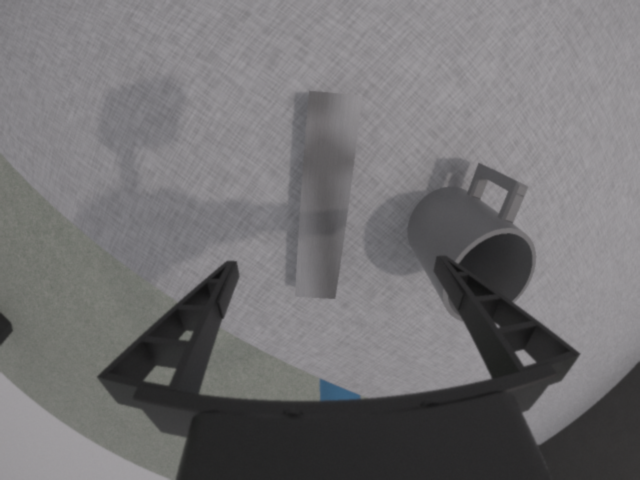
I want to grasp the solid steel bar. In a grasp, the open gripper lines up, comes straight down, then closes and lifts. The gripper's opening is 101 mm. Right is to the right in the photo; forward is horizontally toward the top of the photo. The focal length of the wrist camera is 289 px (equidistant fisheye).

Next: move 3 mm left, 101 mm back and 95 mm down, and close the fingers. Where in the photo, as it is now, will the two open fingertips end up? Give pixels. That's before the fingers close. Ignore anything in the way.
(272, 304) and (376, 301)

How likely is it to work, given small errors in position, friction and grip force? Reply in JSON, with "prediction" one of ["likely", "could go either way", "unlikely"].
{"prediction": "unlikely"}

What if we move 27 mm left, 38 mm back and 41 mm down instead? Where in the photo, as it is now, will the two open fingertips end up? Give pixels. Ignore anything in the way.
(222, 282) and (366, 280)

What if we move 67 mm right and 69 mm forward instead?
(383, 125) and (557, 147)

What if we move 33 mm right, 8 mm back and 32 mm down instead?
(306, 252) and (460, 247)

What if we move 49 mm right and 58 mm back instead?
(332, 347) and (479, 333)
